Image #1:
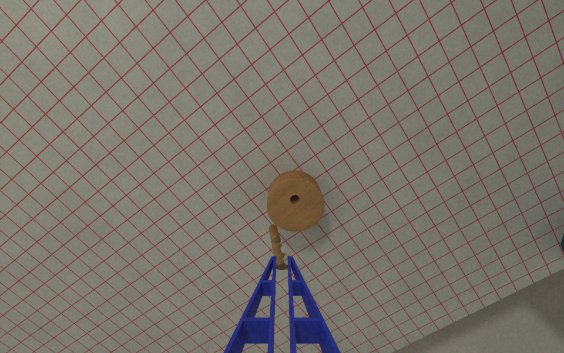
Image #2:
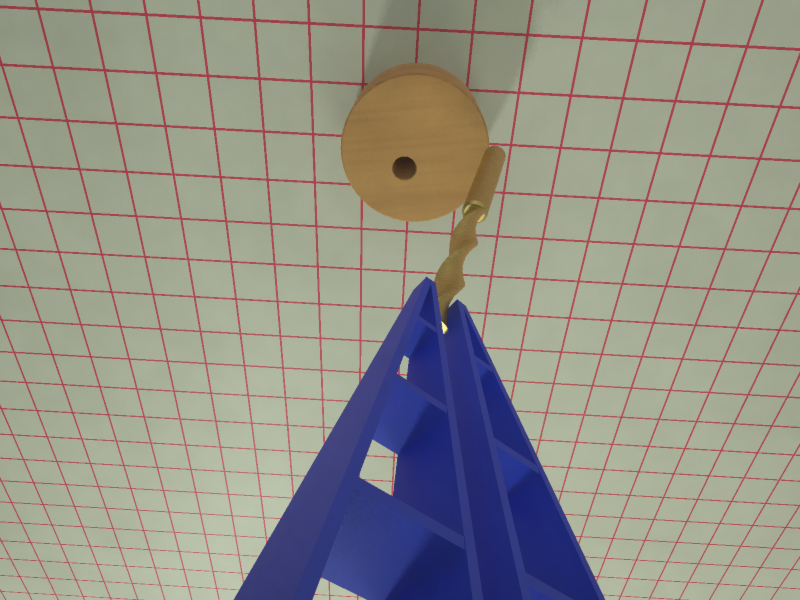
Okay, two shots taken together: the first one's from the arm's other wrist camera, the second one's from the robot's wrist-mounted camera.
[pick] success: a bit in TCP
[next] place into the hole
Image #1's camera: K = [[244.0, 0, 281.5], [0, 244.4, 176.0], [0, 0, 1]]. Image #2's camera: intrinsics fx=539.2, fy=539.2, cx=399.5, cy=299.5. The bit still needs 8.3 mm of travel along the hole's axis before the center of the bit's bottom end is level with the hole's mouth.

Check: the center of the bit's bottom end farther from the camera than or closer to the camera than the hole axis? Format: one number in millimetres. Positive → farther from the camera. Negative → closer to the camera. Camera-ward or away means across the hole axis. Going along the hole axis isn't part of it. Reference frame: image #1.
29.4

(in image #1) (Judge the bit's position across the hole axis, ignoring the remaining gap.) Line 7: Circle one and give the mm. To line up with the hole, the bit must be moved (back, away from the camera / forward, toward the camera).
Forward, toward the camera, 29.4 mm

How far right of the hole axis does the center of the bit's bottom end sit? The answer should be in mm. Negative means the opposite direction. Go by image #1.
-24.3

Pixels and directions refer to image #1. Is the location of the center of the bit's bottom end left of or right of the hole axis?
left

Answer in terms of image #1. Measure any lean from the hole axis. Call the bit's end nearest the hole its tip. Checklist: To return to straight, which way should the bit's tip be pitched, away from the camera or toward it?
The tip should be pitched 16° toward the camera.

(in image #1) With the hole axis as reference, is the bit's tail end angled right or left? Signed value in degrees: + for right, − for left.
6
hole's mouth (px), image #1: (294, 199)
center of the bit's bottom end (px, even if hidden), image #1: (272, 228)
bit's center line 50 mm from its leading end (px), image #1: (276, 241)
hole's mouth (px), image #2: (404, 168)
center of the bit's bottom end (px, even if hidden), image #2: (495, 155)
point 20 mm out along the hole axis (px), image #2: (402, 183)
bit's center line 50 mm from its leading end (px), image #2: (473, 216)
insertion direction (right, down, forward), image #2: [0.03, -0.51, 0.86]
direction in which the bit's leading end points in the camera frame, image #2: [0.28, -0.61, 0.74]
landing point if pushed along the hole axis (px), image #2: (492, 149)
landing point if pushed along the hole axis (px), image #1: (273, 224)

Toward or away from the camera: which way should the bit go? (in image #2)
Away from the camera
